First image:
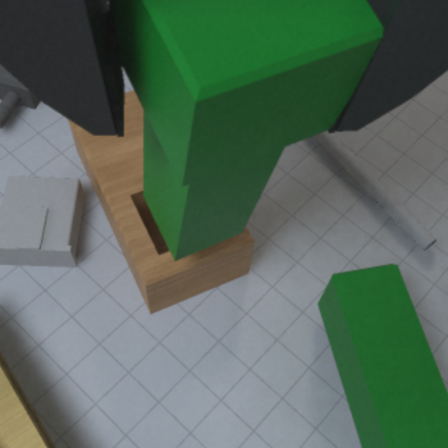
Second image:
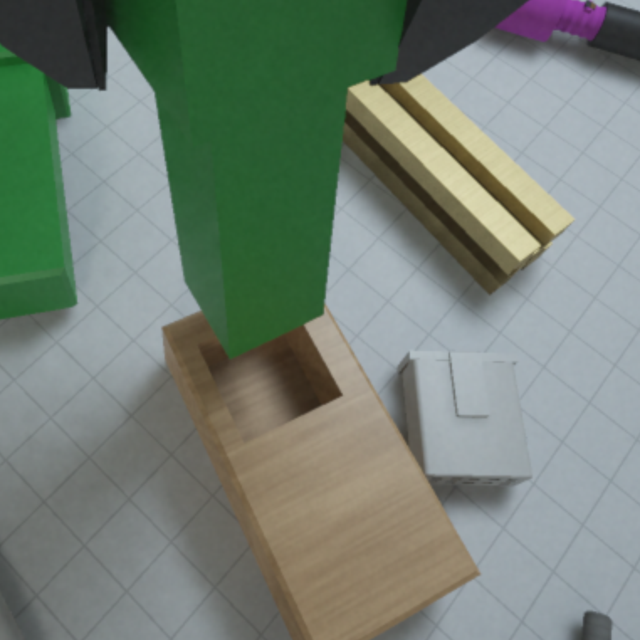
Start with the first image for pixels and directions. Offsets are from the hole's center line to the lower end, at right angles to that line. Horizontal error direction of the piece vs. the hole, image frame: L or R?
R
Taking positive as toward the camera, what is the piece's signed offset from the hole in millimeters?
+10 mm
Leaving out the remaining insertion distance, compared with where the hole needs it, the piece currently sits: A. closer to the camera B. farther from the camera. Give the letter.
A
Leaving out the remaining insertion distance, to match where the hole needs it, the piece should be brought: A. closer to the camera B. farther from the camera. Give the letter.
B
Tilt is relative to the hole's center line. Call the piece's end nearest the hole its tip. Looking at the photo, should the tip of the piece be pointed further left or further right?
It should be pointed further right.
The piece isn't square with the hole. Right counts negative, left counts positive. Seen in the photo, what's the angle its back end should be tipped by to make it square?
4°
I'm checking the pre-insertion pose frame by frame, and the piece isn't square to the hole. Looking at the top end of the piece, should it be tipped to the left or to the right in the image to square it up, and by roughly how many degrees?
To the left, about 4°
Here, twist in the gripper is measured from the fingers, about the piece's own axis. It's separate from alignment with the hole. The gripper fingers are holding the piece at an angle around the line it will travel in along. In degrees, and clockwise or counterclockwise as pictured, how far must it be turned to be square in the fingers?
23 degrees, clockwise
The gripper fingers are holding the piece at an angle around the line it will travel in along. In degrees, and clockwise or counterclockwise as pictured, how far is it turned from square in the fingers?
23 degrees, counterclockwise
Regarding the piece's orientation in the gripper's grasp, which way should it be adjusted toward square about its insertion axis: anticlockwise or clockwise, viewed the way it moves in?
Clockwise
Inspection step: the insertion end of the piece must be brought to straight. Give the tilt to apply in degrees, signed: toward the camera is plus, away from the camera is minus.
11°
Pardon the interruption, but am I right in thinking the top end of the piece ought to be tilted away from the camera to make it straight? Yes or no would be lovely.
Yes
